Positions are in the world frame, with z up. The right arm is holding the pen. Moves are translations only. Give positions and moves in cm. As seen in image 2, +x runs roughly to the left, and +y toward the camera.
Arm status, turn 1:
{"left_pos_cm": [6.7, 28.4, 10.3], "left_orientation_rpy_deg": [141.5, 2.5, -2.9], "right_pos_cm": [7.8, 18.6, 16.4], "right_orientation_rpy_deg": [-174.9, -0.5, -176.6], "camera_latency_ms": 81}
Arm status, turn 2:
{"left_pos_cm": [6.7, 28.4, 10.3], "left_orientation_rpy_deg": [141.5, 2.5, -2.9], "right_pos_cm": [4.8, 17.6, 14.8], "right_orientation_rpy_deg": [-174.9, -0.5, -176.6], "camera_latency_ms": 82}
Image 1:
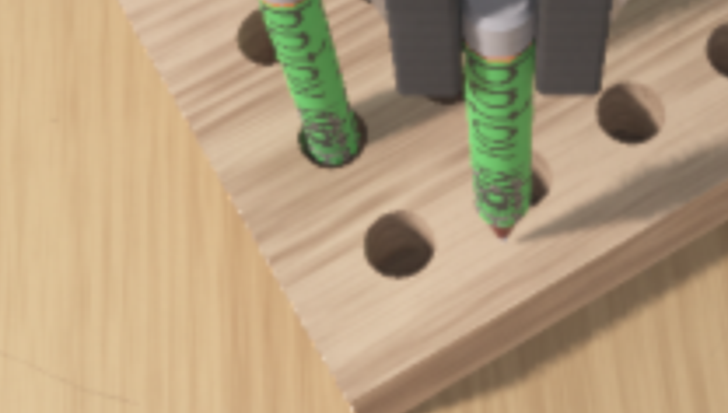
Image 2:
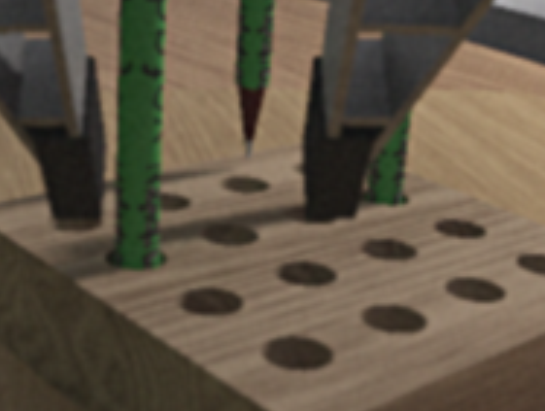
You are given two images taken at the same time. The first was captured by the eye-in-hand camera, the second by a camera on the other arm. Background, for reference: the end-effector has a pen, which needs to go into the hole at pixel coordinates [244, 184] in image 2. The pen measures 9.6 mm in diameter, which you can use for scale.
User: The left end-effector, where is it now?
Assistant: [6.7, 28.4, 10.3]
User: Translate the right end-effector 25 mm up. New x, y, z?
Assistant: [4.8, 17.6, 17.3]
